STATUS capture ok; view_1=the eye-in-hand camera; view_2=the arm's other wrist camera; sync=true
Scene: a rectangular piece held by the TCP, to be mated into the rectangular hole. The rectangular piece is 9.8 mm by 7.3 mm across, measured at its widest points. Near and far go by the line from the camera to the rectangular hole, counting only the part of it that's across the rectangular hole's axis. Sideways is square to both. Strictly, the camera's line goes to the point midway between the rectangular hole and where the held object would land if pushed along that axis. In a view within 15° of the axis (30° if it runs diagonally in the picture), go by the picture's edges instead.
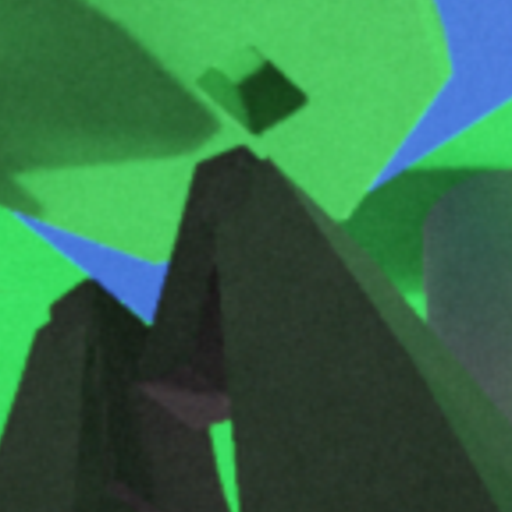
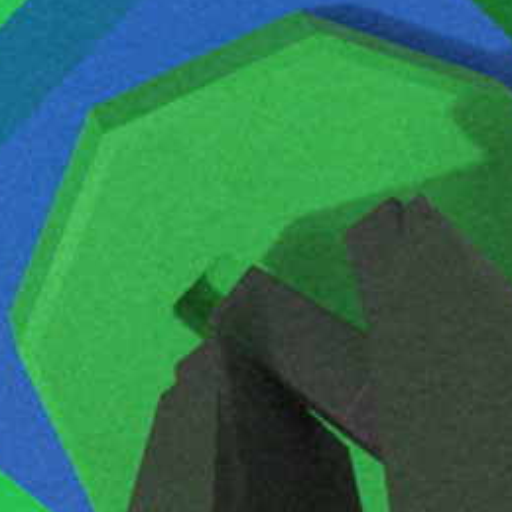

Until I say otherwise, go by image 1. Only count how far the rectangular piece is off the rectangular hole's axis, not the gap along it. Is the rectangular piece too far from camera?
Yes
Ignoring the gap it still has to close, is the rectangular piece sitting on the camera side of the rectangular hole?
No
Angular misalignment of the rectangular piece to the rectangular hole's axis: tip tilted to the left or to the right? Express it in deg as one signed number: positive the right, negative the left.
10
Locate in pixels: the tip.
(246, 177)
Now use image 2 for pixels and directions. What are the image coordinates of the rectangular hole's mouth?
(234, 312)
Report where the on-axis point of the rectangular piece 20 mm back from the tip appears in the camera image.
(350, 383)
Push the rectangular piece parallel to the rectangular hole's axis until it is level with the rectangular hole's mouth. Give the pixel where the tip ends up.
(236, 276)
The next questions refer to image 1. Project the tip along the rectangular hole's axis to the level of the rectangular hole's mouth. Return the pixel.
(246, 119)
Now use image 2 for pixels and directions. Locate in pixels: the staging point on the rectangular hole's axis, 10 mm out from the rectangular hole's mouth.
(258, 357)
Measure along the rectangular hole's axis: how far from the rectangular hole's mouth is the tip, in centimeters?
1.0 cm
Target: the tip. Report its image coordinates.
(261, 321)
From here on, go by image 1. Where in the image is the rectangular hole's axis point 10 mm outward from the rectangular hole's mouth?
(251, 147)
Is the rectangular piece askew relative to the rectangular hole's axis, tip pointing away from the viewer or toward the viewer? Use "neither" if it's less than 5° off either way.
toward
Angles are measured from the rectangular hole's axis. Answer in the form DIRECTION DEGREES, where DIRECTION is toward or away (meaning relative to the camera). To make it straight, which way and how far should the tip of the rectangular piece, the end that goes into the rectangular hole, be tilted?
away 9
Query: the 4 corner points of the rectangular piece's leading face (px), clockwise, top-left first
(194, 161), (244, 140), (298, 192), (248, 211)
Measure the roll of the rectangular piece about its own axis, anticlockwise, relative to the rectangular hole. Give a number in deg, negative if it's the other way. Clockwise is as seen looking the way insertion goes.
-2
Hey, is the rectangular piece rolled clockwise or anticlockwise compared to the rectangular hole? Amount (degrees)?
clockwise, 2°
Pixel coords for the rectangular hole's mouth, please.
(251, 92)
